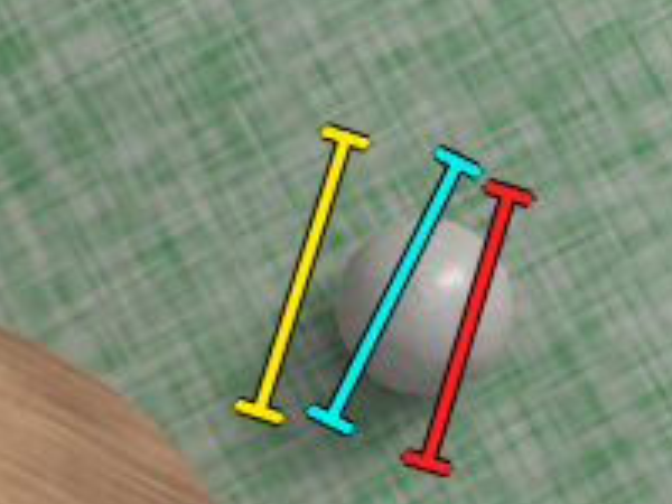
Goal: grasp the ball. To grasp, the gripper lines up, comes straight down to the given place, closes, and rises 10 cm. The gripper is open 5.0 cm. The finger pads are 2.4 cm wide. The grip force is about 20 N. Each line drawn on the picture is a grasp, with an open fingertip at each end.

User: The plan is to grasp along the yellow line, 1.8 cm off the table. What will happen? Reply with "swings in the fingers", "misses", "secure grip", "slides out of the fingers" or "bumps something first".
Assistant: slides out of the fingers
